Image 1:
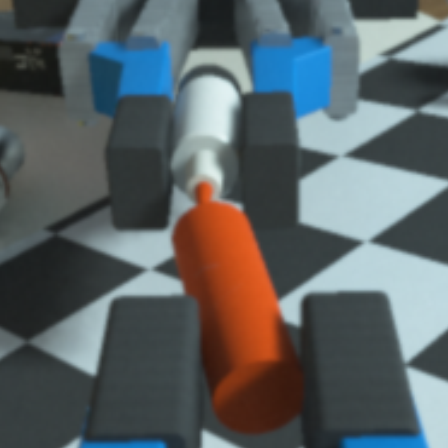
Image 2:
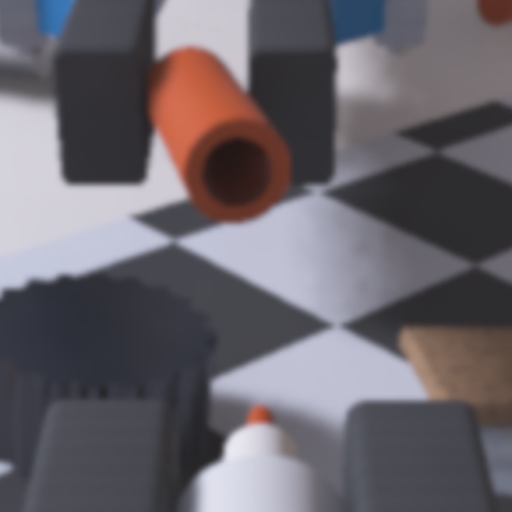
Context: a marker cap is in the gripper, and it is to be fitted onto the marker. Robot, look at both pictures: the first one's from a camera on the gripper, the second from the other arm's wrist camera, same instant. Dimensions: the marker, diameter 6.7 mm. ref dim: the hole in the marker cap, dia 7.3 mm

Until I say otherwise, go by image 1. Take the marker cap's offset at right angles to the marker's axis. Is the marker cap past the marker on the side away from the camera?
No
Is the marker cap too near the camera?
Yes
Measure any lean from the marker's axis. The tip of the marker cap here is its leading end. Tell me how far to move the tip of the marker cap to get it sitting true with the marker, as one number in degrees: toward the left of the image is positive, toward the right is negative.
-11°
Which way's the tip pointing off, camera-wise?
Toward the camera.
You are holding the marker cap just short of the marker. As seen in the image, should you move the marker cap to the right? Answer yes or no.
No
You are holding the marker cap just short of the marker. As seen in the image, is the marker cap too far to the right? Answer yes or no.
Yes
